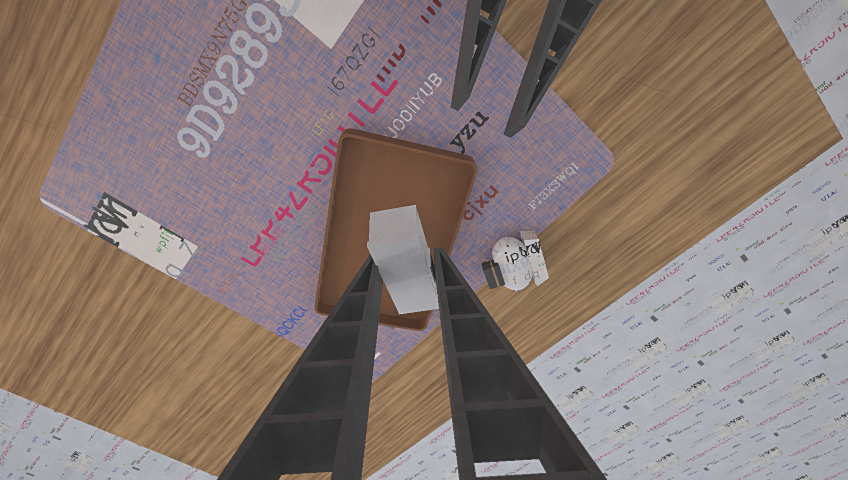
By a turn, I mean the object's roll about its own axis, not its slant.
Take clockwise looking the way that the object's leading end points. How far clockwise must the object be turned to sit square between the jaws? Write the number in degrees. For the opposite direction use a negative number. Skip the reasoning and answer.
8

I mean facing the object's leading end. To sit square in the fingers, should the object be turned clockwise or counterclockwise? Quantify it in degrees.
8° counterclockwise
